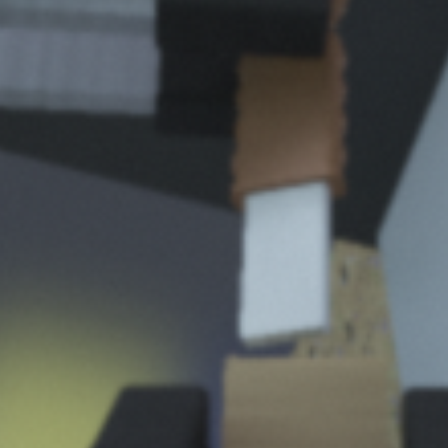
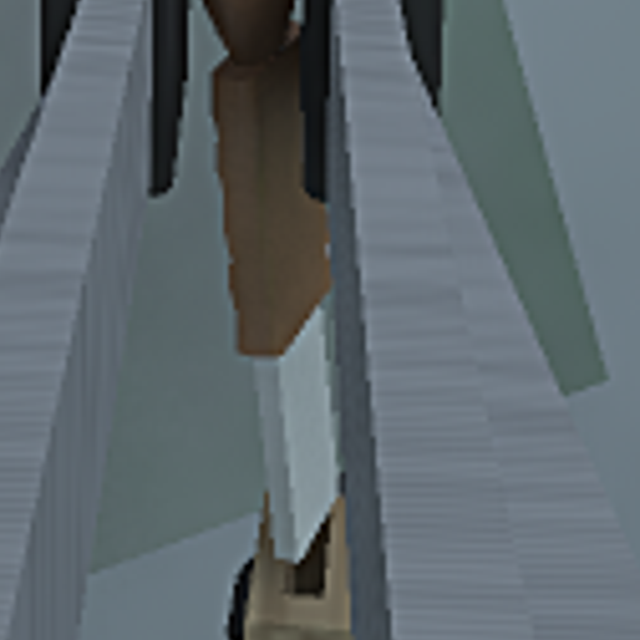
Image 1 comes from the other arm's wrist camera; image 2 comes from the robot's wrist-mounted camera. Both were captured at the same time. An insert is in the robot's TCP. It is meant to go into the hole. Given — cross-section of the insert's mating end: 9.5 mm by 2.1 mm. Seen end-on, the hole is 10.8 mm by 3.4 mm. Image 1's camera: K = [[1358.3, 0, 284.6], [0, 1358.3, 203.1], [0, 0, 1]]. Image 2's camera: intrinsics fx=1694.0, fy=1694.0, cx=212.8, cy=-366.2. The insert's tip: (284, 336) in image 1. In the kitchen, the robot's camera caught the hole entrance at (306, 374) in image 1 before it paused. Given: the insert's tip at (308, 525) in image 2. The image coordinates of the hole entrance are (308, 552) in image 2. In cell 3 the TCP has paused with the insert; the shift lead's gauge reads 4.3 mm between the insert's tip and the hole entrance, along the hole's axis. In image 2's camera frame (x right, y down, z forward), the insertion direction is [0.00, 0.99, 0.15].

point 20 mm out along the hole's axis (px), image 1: (307, 213)
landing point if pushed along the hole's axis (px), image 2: (307, 571)
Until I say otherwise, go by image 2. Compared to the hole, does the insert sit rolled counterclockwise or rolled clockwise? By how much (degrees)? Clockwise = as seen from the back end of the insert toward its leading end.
17° clockwise
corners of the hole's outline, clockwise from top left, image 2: (294, 509), (332, 513), (323, 598), (282, 594)
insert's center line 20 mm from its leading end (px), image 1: (288, 190)
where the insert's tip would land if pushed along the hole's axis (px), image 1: (283, 373)
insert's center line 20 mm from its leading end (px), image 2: (286, 306)
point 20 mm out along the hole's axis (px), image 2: (309, 339)
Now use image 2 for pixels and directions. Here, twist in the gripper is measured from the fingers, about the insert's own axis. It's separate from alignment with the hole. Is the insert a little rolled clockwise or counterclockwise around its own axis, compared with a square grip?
clockwise
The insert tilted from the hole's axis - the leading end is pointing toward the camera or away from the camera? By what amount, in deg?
1° toward
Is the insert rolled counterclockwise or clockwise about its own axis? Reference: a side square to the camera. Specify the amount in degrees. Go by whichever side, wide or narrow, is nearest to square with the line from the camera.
26° clockwise
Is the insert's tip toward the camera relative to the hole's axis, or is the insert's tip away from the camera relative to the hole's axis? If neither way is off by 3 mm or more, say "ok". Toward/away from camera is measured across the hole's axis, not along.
ok
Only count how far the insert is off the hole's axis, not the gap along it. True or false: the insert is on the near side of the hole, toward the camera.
True
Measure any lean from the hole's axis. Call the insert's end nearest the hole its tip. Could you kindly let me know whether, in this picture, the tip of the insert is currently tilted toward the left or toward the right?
The tip is tilted toward the right.
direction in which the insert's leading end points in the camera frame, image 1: [-0.02, 0.80, -0.60]
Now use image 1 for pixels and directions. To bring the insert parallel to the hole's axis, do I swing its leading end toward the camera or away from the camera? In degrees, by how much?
6° away
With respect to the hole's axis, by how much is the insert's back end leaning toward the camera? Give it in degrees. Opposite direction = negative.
-6
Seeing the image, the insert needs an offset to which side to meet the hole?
The right
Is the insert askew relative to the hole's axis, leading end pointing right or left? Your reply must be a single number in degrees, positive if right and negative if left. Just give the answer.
0
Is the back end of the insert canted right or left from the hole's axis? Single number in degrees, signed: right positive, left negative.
0
